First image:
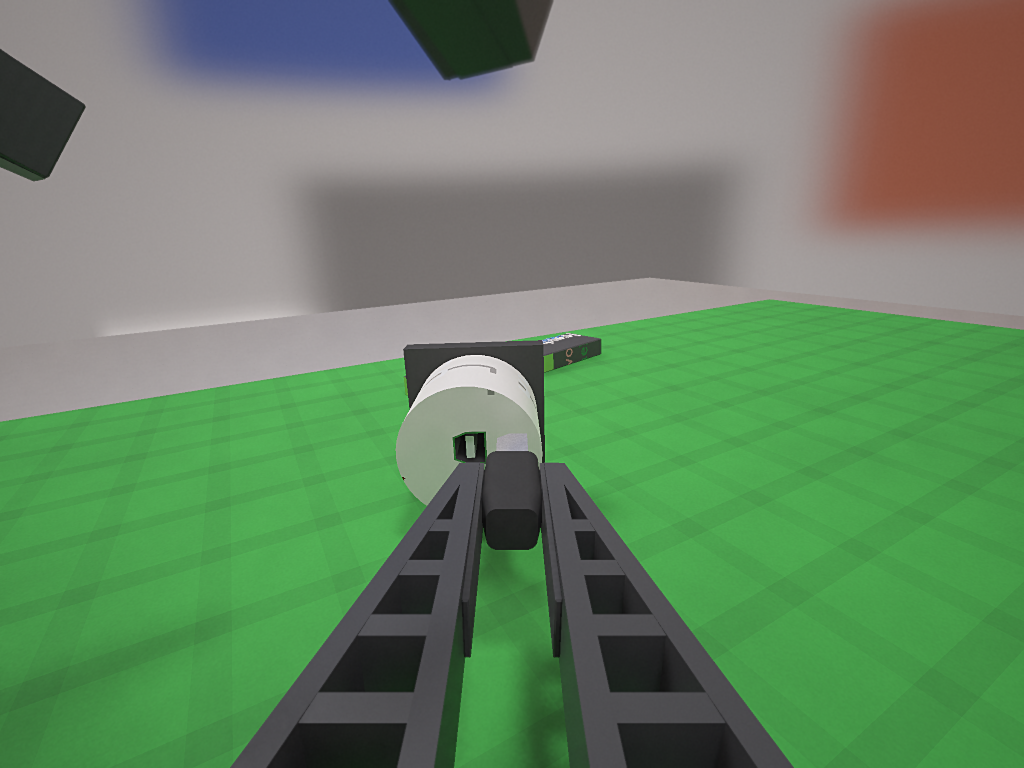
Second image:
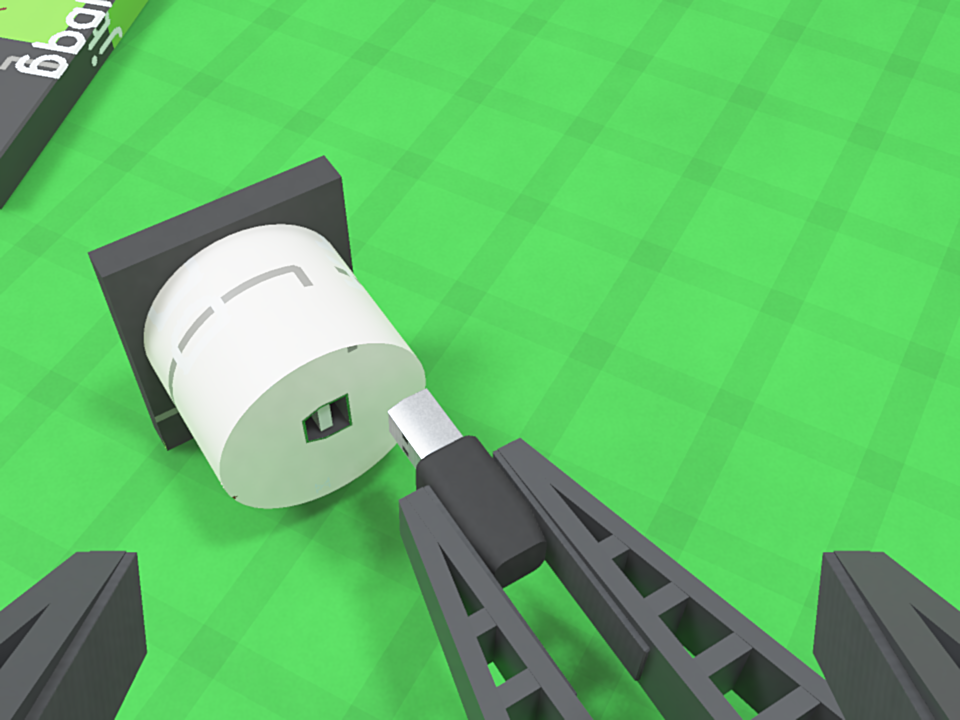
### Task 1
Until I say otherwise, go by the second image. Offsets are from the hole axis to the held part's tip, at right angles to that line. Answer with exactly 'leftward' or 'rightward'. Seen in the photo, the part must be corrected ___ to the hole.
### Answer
leftward
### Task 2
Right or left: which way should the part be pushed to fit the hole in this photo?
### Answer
It should be pushed to the left.
